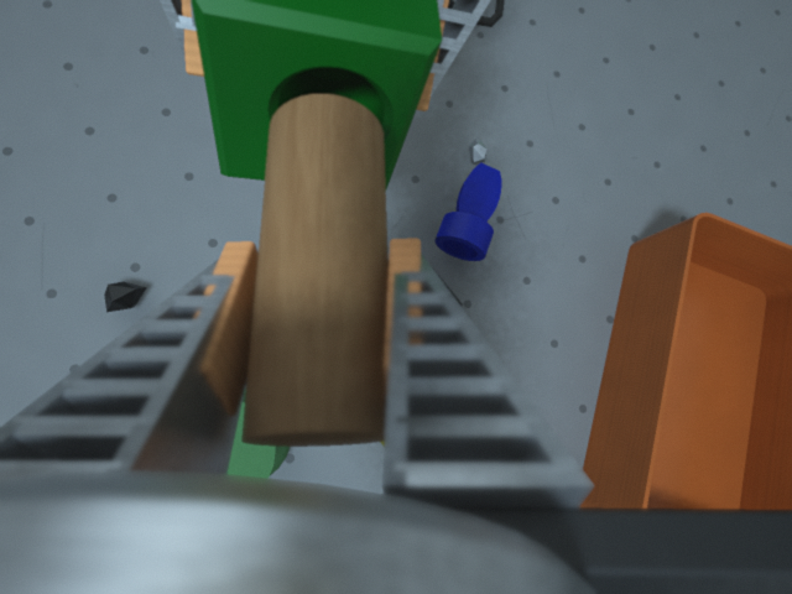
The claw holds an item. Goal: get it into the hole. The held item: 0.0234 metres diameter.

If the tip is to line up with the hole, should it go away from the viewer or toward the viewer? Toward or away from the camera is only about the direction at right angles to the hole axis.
Away

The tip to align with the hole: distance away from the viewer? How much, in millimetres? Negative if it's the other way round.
5
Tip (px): (327, 138)
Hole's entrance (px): (332, 119)
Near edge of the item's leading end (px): (327, 94)
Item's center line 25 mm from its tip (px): (324, 244)
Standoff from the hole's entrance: 11 mm
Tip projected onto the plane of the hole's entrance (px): (328, 100)
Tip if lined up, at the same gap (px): (331, 156)
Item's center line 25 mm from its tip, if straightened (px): (326, 244)
